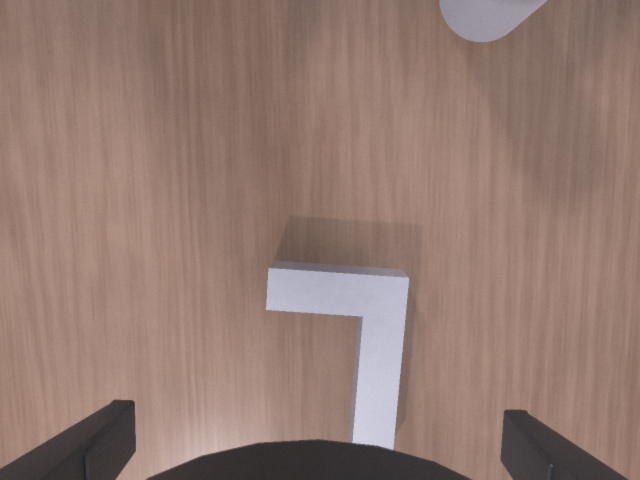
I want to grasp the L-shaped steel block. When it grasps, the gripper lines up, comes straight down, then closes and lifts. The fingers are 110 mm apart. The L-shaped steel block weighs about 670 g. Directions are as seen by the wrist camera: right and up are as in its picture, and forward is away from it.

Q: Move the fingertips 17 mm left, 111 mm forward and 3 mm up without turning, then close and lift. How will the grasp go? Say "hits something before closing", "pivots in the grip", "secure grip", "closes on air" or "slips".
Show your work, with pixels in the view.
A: Open fingertips: (188, 337) and (388, 342)
Their height above the table: 11 mm
Way in: a finger hits the L-shaped steel block at (392, 364).
Answer: hits something before closing

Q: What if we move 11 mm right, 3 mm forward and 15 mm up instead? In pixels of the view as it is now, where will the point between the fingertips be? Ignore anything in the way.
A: (354, 376)

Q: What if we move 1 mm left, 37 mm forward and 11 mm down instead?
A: (317, 419)
